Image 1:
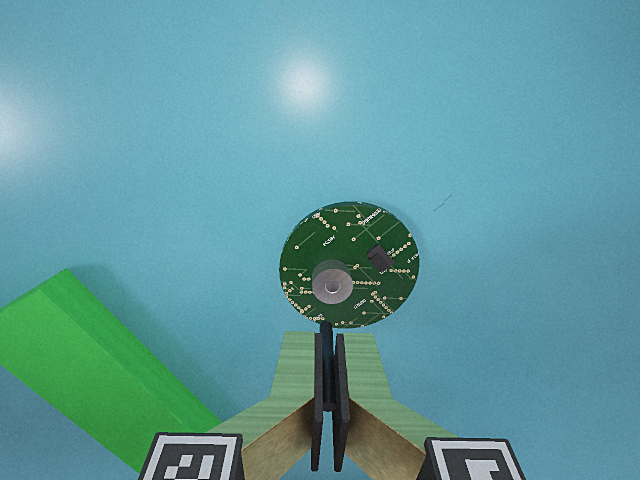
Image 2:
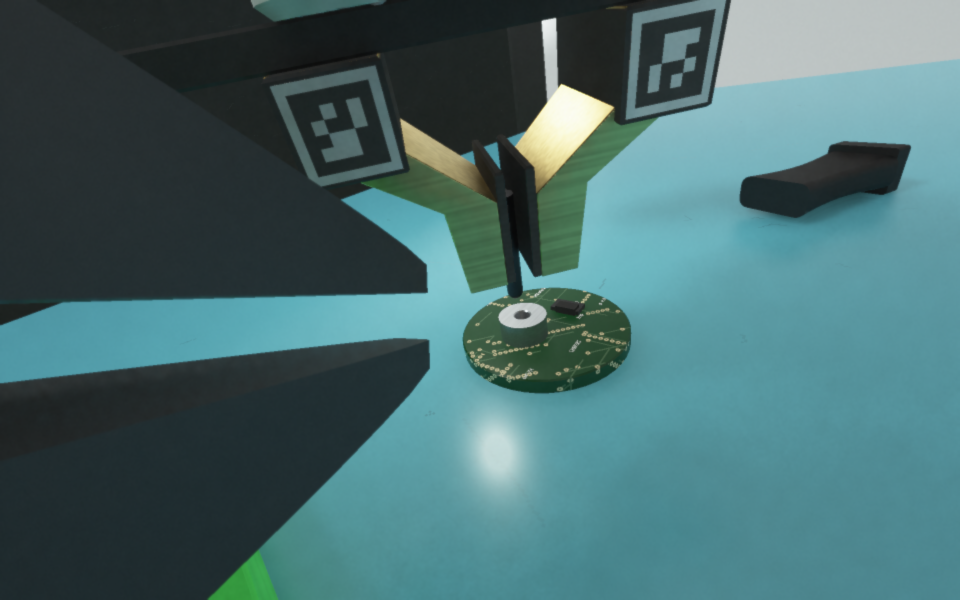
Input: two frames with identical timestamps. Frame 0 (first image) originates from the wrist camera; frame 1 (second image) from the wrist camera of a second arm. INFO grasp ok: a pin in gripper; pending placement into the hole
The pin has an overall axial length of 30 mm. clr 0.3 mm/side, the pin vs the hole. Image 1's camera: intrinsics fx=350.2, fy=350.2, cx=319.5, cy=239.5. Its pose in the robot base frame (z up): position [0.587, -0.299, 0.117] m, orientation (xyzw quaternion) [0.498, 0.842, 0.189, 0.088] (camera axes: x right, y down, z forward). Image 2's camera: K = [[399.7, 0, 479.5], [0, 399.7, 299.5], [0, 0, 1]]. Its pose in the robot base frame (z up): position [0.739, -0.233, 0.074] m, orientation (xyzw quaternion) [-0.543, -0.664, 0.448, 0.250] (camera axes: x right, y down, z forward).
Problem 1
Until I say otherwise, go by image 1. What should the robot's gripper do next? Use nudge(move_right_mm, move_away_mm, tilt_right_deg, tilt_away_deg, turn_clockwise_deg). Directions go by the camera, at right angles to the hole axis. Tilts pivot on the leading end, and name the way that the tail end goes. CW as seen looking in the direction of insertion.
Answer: nudge(3.7, -6.8, 3, -9, 0)
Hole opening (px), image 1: [332, 286]
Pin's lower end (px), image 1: [325, 322]
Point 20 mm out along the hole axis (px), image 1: [337, 322]
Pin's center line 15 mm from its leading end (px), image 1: [326, 360]
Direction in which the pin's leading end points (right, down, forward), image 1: [-0.01, -0.54, 0.84]
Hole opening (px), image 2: [522, 314]
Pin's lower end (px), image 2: [515, 296]
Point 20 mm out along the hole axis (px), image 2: [514, 253]
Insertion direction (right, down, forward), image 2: [0.15, 0.87, 0.47]
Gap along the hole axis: 11 mm
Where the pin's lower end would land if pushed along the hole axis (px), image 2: [520, 329]
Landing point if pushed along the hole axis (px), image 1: [324, 304]
